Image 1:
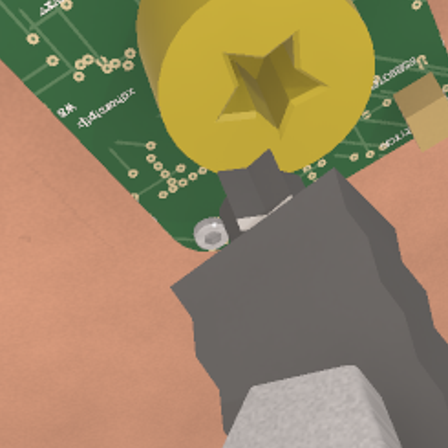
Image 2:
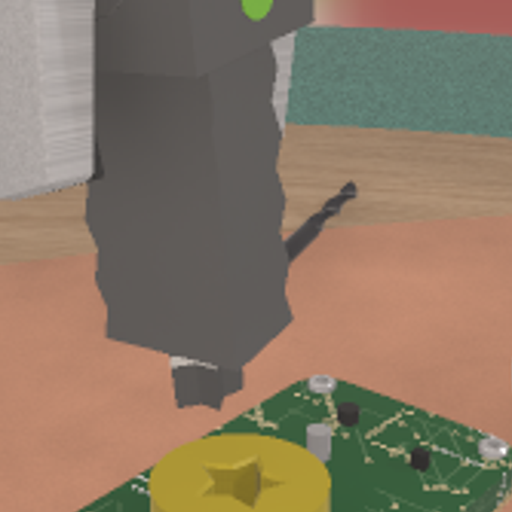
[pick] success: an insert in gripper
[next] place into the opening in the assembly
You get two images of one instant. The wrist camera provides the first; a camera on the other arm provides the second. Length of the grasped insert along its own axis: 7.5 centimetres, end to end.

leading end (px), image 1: (254, 183)
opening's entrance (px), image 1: (270, 88)
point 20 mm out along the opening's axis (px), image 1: (318, 196)
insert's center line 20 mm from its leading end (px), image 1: (312, 316)
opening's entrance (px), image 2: (239, 479)
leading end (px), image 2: (206, 393)
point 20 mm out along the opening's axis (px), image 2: (239, 363)
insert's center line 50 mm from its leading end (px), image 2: (169, 72)
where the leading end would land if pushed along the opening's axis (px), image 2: (208, 465)
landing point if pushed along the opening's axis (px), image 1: (226, 115)
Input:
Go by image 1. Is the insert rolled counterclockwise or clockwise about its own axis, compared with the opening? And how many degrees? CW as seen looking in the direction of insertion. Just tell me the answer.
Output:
counterclockwise, 8 degrees
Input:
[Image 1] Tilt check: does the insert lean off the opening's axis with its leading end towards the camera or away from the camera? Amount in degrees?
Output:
towards, 7 degrees
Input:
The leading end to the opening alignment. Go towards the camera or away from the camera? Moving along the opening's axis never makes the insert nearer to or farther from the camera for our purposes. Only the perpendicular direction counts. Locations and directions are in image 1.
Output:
towards
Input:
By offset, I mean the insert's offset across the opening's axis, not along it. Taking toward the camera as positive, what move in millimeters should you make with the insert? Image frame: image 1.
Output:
1 mm
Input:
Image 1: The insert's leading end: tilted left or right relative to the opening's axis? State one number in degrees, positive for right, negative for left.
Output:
-1
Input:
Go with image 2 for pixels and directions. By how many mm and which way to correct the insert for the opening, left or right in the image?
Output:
5 mm right
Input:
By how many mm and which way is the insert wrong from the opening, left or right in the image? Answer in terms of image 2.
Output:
5 mm left
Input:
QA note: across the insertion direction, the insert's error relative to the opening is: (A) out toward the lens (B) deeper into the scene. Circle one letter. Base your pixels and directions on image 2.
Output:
B
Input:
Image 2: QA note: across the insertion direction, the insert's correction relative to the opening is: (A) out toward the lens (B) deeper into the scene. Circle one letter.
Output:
A
